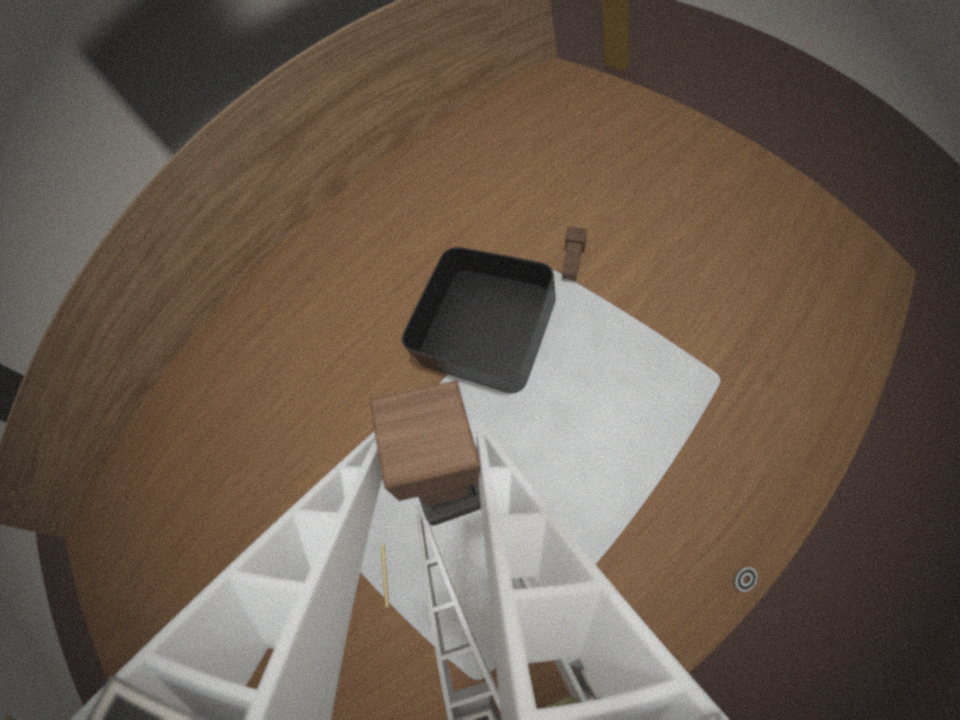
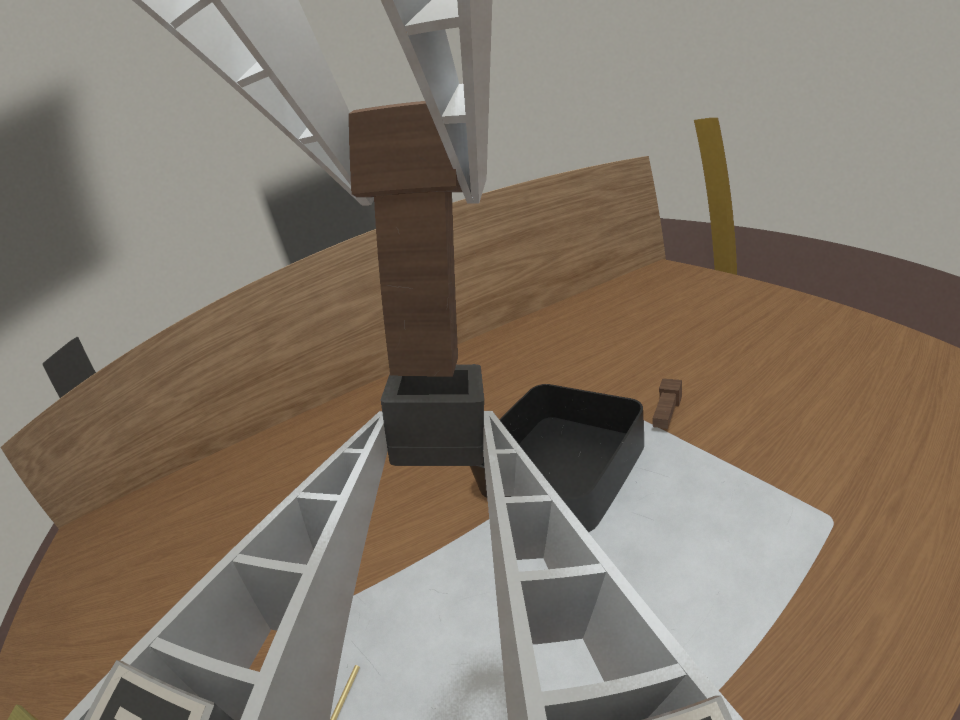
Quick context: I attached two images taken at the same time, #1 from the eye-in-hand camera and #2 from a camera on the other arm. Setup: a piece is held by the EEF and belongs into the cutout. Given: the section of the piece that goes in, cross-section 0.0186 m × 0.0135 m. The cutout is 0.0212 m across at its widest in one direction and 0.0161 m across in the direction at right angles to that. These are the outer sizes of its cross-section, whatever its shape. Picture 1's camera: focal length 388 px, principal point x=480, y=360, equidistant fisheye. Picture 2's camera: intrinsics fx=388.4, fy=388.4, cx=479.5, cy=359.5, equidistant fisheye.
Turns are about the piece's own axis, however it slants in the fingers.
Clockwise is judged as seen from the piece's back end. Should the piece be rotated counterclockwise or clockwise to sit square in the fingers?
clockwise
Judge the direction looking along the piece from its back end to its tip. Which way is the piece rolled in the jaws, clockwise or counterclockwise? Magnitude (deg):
counterclockwise, 13°
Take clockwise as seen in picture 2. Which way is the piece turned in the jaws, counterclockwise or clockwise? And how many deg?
counterclockwise, 13°
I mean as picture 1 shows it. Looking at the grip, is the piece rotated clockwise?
no
